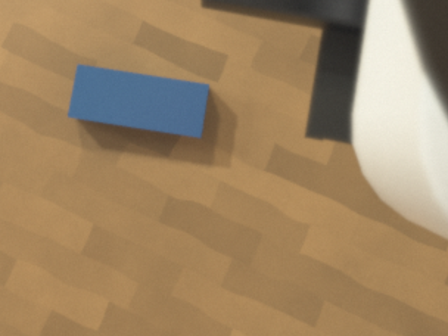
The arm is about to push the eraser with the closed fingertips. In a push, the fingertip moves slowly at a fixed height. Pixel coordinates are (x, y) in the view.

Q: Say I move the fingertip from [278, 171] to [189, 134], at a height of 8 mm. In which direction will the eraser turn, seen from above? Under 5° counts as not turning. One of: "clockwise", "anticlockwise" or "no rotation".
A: no rotation
